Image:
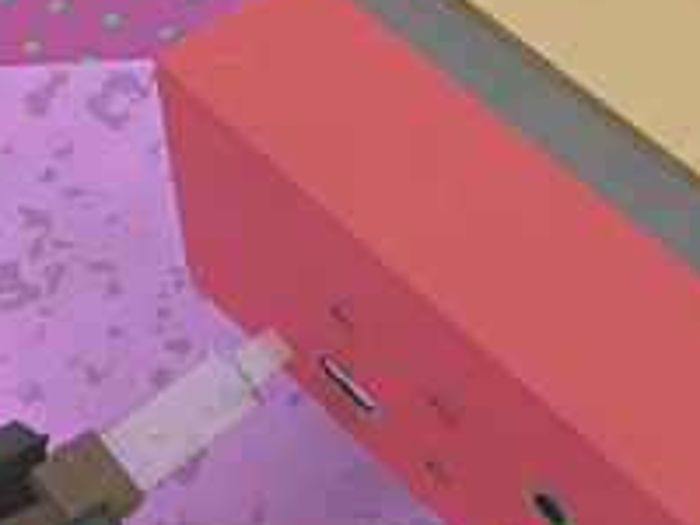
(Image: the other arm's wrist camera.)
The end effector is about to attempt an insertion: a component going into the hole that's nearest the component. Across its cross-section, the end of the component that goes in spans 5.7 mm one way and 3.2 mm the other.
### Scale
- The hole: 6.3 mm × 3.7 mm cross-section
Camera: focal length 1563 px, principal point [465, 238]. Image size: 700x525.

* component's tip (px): [281, 343]
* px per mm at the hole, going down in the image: 6.5
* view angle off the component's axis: 71 degrees
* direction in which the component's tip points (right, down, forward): [0.71, -0.54, 0.45]
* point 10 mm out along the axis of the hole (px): [294, 358]
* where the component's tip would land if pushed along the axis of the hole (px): [336, 303]
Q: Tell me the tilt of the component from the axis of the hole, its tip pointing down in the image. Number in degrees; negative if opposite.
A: 0
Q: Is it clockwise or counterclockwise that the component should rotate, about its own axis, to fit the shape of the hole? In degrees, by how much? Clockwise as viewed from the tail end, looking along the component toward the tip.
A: Unclear from this view: probably between 14 degrees counterclockwise and 57 degrees counterclockwise. I'd look again from closer, or from another side.
